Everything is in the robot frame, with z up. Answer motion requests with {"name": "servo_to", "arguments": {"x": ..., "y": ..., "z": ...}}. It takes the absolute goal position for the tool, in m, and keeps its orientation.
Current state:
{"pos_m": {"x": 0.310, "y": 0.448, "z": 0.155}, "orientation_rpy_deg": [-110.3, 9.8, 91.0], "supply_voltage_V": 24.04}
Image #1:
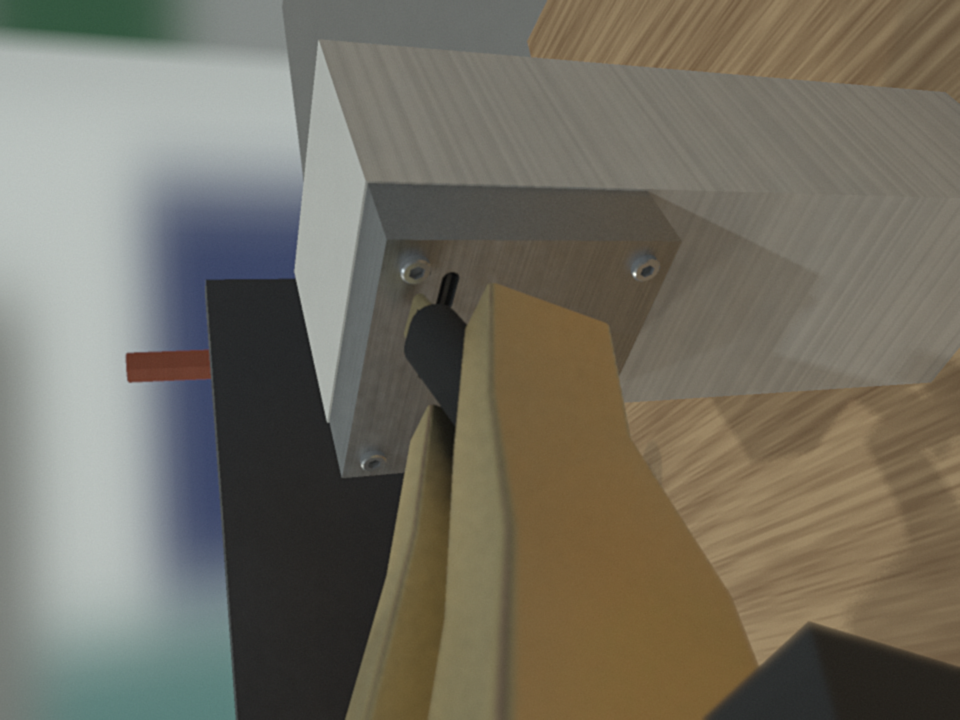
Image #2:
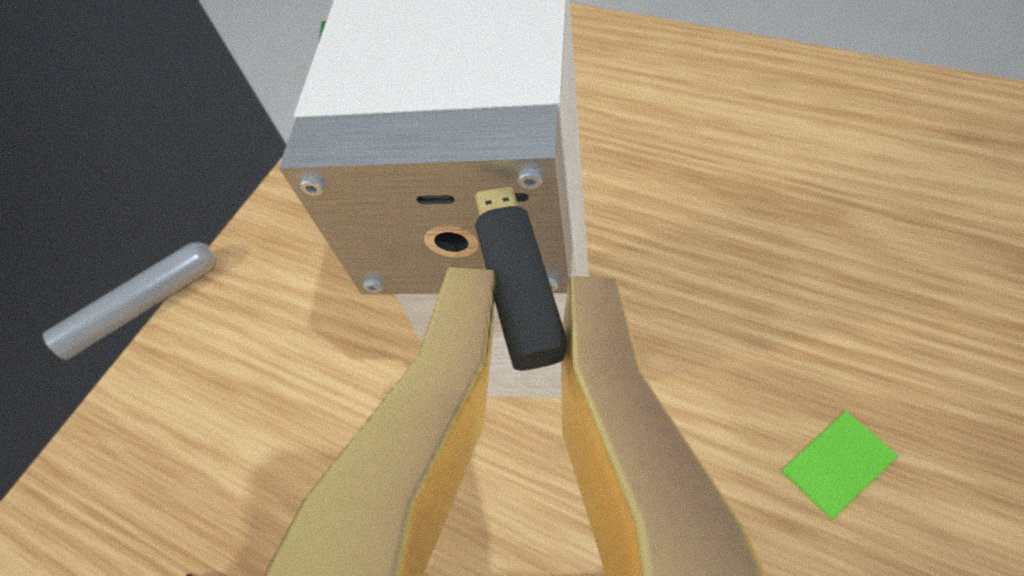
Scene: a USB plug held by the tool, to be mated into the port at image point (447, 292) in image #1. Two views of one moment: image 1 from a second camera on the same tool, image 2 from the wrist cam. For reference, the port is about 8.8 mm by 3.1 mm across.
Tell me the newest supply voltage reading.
24.04 V
